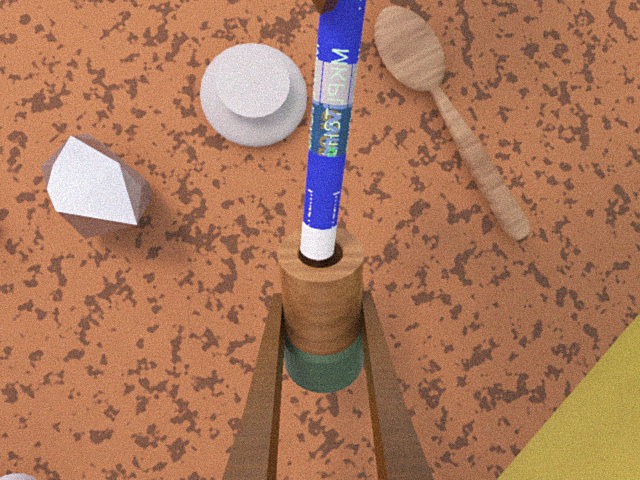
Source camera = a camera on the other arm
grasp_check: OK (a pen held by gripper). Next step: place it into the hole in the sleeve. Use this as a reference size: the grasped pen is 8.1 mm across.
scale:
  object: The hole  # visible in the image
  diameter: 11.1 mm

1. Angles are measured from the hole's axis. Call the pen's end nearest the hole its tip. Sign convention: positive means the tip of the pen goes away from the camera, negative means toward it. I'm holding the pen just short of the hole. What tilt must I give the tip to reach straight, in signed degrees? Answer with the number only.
6
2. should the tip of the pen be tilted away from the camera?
yes
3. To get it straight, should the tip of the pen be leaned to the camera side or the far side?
Lean it 6° to the far side.
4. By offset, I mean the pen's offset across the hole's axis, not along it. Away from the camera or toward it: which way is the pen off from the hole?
toward
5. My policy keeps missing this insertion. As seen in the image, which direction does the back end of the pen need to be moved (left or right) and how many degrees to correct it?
Left, 7 degrees
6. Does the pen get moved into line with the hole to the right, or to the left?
right
